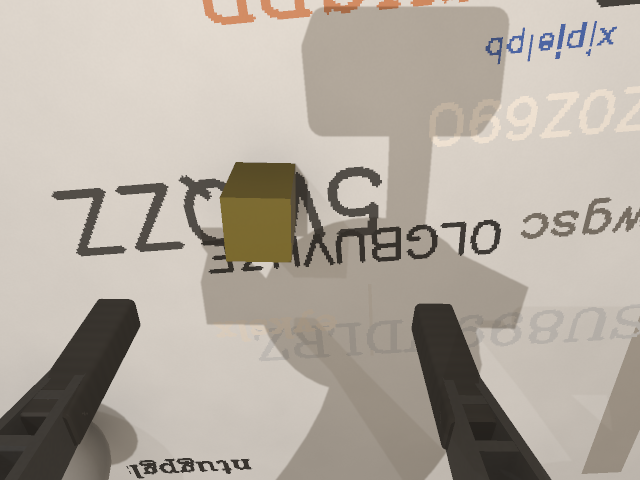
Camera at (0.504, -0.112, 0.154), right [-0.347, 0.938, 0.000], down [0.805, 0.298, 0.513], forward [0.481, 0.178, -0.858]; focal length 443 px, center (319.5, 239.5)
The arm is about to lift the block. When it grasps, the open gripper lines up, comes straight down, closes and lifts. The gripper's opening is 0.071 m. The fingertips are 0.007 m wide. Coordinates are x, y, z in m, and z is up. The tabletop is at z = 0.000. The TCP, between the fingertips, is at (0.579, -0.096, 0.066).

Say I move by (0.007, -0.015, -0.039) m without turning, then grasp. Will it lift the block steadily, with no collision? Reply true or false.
true

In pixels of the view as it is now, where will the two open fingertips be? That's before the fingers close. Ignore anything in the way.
(131, 240) and (342, 243)

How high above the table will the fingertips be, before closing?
0.026 m

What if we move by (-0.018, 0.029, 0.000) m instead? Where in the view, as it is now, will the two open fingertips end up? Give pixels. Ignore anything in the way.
(266, 292) and (548, 296)

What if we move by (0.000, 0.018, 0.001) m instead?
(206, 334) and (475, 338)

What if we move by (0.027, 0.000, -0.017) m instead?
(144, 339) and (366, 342)

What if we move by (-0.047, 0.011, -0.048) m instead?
(253, 107) and (485, 111)

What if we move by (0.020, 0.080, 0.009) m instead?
(392, 456) and (631, 459)

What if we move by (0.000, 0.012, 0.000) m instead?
(185, 325) and (454, 329)

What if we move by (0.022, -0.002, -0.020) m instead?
(143, 318) and (364, 321)

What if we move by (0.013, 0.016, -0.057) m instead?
(226, 252) and (408, 255)
